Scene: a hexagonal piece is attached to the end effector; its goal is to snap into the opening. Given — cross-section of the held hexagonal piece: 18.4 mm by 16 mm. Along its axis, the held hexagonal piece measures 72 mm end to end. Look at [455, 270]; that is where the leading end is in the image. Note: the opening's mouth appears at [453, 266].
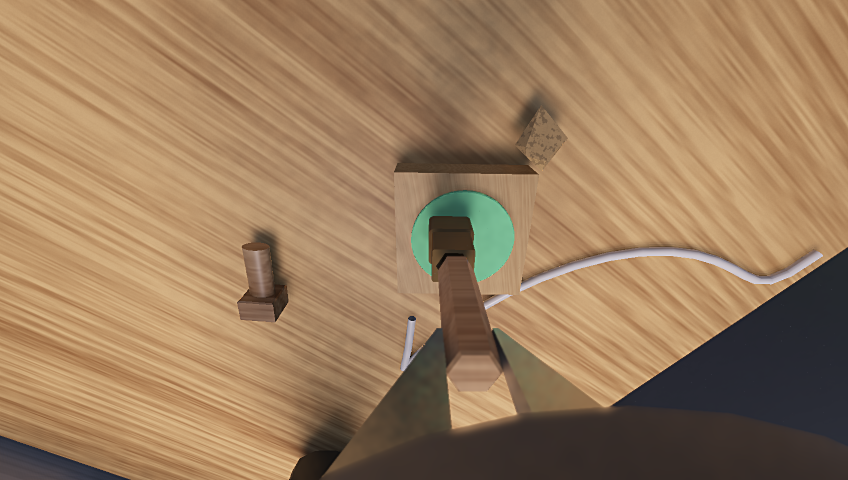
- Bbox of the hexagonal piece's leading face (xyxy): [440, 257, 470, 282]
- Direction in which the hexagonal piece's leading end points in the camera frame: [0.00, -0.37, 0.93]
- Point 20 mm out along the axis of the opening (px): [455, 287]
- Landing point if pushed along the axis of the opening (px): [454, 260]
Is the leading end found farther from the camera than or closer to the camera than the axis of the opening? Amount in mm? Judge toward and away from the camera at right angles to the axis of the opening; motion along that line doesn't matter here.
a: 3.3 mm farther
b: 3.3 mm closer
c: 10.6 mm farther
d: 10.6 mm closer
b
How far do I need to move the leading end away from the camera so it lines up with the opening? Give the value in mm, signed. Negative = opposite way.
3.3
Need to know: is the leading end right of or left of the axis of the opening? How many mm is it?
Right, 1.1 mm
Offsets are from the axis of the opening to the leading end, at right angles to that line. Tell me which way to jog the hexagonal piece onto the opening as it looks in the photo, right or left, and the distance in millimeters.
Left, 1.1 millimeters
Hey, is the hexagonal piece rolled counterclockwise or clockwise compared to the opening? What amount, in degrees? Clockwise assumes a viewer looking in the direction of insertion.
Counterclockwise, 0.9°
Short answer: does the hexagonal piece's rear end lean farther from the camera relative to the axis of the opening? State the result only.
No
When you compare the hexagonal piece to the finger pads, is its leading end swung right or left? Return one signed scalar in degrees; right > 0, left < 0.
-0.2
